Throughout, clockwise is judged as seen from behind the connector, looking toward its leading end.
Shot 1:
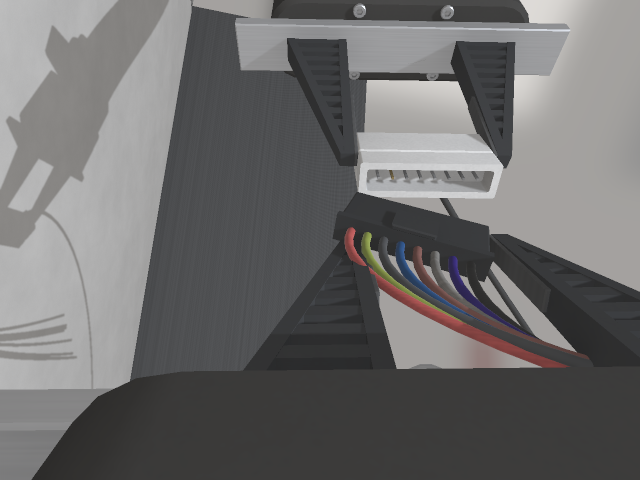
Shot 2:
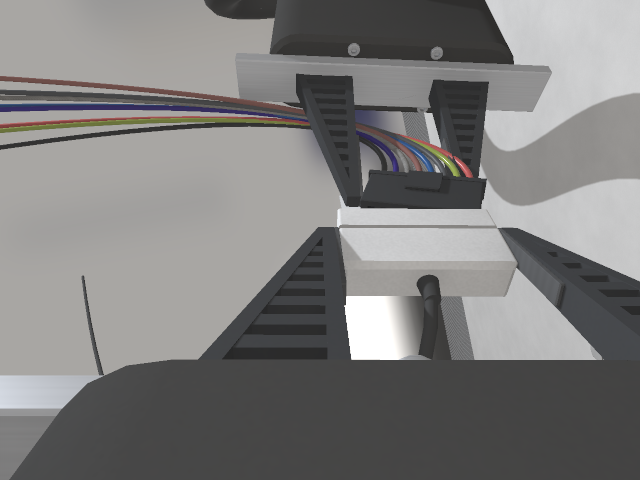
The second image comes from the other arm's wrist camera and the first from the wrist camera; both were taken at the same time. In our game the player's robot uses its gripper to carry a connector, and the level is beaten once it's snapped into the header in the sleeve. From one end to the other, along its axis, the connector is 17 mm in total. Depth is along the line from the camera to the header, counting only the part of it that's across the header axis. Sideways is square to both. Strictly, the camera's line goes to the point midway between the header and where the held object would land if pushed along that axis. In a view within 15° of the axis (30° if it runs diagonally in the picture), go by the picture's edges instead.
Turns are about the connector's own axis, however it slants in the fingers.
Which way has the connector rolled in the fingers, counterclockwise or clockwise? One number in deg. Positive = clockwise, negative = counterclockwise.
9
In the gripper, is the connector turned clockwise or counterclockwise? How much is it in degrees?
Clockwise, 9°
